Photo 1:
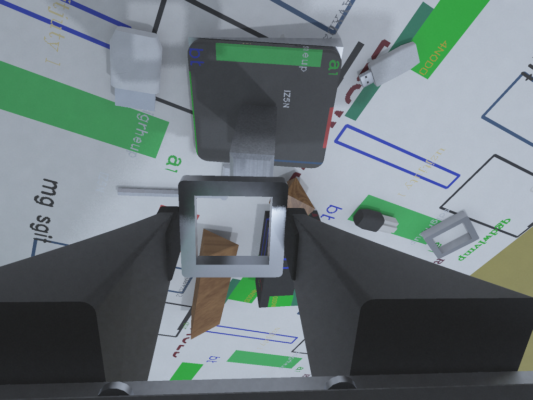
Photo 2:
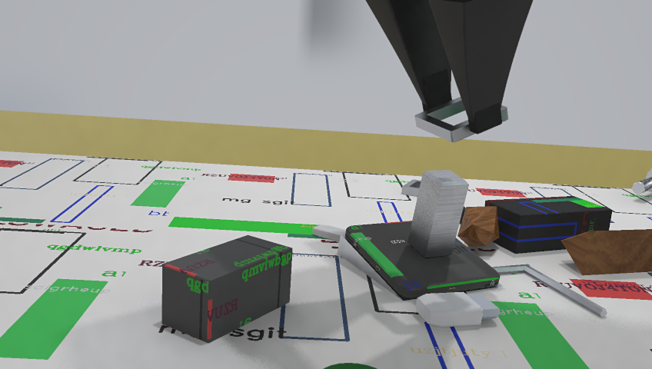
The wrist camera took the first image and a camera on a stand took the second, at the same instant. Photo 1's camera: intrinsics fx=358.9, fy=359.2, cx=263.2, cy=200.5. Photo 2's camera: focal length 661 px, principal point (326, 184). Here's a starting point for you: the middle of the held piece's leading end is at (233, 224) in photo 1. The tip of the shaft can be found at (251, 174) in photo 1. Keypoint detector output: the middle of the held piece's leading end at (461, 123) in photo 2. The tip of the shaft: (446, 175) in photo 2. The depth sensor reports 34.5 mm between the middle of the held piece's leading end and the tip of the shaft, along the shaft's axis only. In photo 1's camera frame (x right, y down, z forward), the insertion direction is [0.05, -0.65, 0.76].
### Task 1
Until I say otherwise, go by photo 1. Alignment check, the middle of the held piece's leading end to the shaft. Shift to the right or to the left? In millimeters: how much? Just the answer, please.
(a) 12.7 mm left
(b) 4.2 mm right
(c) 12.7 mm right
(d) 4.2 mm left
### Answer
b

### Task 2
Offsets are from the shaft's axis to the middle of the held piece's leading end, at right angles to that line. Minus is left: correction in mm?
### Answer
4.2 mm
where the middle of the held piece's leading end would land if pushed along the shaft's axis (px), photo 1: (242, 171)

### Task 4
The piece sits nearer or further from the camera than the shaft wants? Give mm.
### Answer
Nearer, 1.2 mm.
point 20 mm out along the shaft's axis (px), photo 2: (453, 144)
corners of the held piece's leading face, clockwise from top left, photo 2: (415, 126), (468, 104), (510, 119), (453, 143)
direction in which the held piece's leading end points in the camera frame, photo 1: [-0.07, -0.35, 0.94]
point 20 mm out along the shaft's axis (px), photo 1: (247, 203)
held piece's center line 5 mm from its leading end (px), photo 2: (460, 114)
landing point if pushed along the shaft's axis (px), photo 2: (448, 178)

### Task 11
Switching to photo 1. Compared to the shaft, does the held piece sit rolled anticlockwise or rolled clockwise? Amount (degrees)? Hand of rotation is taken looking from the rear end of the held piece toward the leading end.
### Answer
0 degrees
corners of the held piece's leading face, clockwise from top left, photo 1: (180, 174), (286, 176), (280, 267), (184, 267)
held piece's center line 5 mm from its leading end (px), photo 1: (233, 229)

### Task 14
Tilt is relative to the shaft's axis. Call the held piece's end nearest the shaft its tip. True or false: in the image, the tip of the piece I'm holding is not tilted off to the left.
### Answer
False

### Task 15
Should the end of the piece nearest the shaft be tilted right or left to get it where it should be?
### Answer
right

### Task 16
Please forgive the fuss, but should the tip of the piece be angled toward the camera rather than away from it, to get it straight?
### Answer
Yes

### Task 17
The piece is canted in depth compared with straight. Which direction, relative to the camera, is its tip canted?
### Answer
Away from the camera
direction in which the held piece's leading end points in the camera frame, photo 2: [0.22, 0.88, 0.43]

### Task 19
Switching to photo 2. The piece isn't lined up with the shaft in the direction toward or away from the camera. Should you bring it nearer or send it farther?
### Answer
Farther
